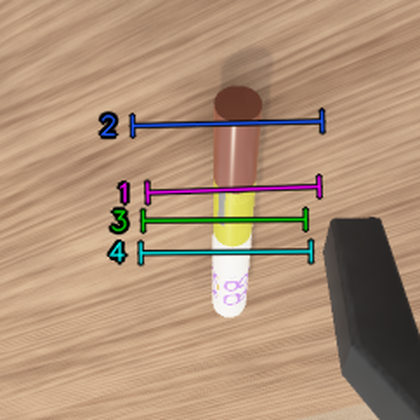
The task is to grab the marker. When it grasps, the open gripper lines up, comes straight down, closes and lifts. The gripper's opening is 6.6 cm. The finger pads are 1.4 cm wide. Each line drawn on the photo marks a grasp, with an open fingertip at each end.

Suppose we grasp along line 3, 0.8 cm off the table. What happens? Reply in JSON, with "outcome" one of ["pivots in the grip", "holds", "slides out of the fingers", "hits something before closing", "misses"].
{"outcome": "holds"}
